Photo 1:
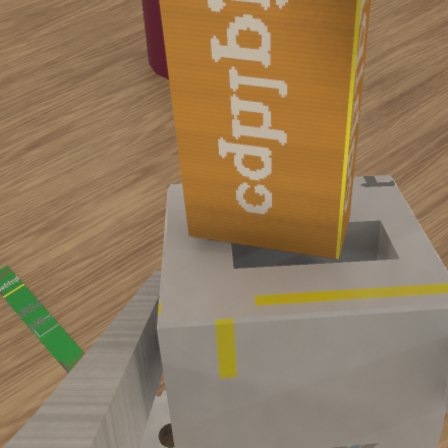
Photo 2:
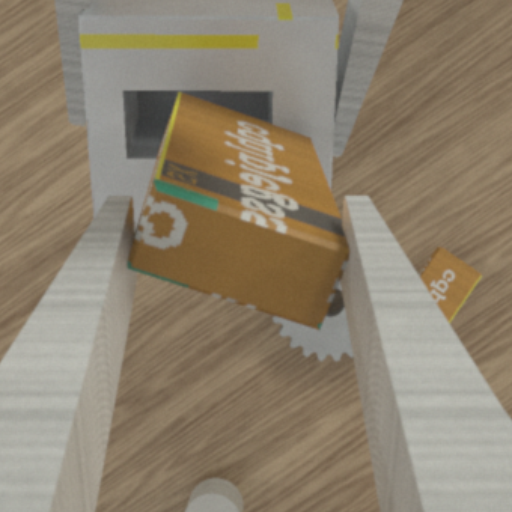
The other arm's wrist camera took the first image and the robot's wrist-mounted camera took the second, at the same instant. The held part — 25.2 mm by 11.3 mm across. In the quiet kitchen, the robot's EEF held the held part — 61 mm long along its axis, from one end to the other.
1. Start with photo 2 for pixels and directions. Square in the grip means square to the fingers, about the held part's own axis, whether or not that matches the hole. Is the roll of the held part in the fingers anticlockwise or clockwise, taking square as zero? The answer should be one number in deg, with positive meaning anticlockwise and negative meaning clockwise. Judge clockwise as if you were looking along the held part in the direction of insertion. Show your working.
Across its leading end, its midline runs from [172, 121] to [295, 163]
Square in the fingers, that would run from [169, 142] to [300, 142]
So it's rolled about 20° clockwise
Answer: -20

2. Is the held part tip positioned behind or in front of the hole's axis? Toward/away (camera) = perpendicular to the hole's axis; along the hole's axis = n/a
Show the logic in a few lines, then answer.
Photo 2: leading end at [234, 142], hole at [198, 125]
Photo 1: leading end at [271, 230], hole at [311, 243]
Let g be the gap along the axis, d the offset away from photo 2's camera, and s the offset to the right in photo 2
s ≈ 6.8 mm
In photo 2 it looks 2.4 mm out along the axis: 0.34 g + 0.94 d - 0.06 s = 2.4
In photo 1 it looks 1.9 mm out along the axis: 0.86 g + 0.51 d - 0.05 s = 1.9
Solving: g = 1.1 mm, d = 2.6 mm
Answer: behind

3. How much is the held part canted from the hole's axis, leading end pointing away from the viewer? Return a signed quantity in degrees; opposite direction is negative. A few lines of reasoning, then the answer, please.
Leading end at [234, 142]
50 mm back along its center line: [238, 230]
If it were straight, that would be at [233, 275]
The difference has a component of 43.9 px toward the viewer
At about 6.68 px/mm, that's 43.9 / 6.68 = 6.6 mm
Its rear end leans asin(6.6 / 50) = 8° that way, so its leading end points away from the viewer
Answer: 8

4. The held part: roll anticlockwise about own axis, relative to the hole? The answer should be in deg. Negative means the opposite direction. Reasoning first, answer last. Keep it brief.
Across its leading end, its midline runs from [172, 121] to [295, 163]
Matched to the hole, that would run from [169, 143] to [300, 142]
So it's rolled about 20° clockwise
Answer: -20
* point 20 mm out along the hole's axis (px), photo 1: [315, 127]
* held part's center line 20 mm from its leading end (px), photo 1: [269, 121]
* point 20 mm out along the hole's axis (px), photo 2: [194, 166]
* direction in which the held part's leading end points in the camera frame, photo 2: [-0.03, -0.32, 0.95]
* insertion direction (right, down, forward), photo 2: [-0.02, -0.44, 0.90]
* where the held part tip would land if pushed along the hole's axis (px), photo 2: [234, 140]
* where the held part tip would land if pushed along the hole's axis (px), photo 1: [271, 236]

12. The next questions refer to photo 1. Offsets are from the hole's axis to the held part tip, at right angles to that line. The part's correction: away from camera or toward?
Toward the camera.
